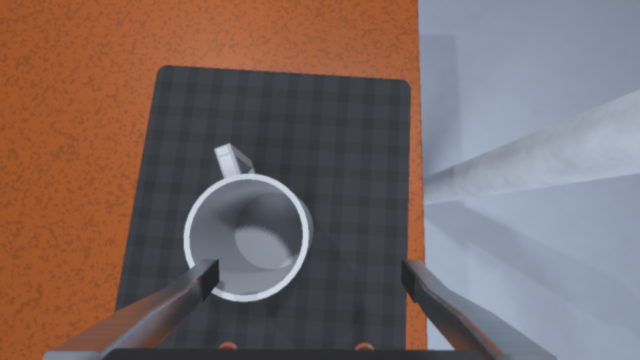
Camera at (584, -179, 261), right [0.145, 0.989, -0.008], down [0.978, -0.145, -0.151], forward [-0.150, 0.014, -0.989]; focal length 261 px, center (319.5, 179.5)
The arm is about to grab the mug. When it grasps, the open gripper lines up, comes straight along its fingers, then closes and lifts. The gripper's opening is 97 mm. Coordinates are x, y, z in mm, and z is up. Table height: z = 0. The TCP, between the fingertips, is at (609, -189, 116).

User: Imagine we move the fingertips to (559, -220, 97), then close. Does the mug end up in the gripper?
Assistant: No.

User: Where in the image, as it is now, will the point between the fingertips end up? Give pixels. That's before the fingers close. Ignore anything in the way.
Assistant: (253, 190)

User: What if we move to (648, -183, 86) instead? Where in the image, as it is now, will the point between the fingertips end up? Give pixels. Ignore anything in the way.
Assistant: (331, 323)

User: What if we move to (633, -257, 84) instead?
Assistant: (212, 314)

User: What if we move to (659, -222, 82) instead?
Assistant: (273, 348)

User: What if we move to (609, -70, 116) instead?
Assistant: (529, 237)
